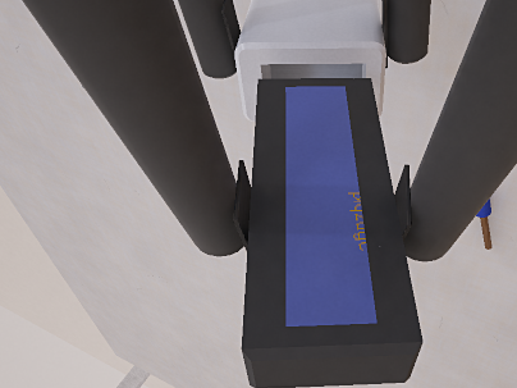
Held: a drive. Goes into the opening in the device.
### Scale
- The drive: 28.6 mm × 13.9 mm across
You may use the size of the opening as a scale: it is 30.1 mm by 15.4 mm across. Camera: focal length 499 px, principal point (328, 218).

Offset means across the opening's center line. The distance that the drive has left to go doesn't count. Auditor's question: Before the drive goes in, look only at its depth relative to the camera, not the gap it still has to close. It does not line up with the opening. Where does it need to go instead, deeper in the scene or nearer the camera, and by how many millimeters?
Deeper in the scene, 5.9 mm
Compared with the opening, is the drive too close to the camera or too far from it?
Too close
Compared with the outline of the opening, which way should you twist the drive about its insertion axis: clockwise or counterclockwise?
Twist it counterclockwise.
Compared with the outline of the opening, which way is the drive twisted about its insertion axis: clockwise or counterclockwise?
It's twisted clockwise.
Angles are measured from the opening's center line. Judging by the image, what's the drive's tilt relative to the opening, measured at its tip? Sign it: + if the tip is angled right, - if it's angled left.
-4.2°
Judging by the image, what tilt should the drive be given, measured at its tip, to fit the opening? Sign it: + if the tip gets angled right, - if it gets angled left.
4.2°
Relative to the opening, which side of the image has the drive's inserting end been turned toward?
Left
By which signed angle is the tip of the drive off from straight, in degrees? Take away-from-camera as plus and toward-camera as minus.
-5.2°
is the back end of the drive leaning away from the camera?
yes
